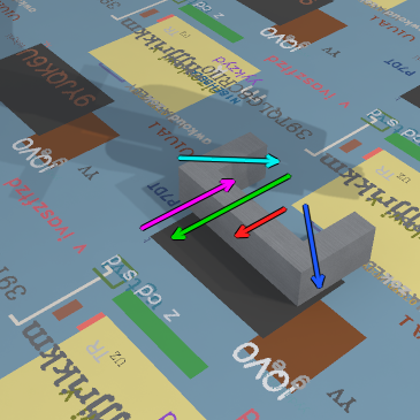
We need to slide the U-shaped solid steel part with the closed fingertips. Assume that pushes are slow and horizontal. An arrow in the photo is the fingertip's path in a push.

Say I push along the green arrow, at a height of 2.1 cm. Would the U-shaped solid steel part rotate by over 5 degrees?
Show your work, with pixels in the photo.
The push goes from [288, 176] to [173, 237].
In the photo, it goes mostly left.
The center of mass is at [261, 218]. Projected to the push's height, it's at [262, 210].
The push's line passes above the center of mass.
Pushing left, above the center of mass, turns it counterclockwise.
Answer: Yes.
